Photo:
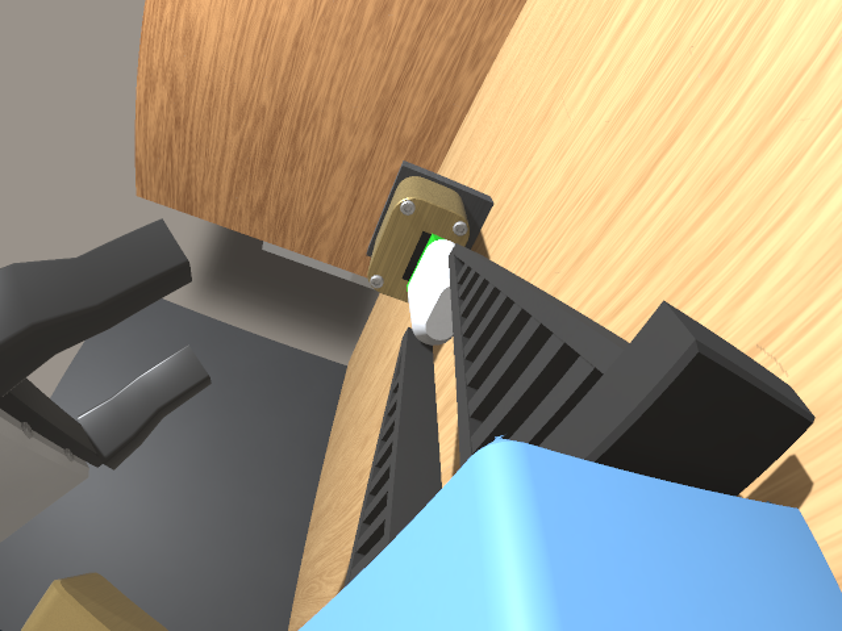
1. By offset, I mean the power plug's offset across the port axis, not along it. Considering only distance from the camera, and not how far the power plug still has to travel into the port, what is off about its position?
It is too close to the camera
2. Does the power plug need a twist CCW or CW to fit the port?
It needs a 3° twist CCW.
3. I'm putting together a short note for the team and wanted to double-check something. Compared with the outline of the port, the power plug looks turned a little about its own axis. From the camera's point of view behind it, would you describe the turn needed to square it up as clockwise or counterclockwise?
Counterclockwise
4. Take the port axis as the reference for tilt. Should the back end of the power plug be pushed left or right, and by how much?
Left, 5°
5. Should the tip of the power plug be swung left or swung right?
It should be swung right.
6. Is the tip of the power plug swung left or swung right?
It's swung left.
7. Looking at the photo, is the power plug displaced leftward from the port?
No
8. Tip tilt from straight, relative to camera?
9° away from the camera.
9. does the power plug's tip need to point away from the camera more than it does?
no
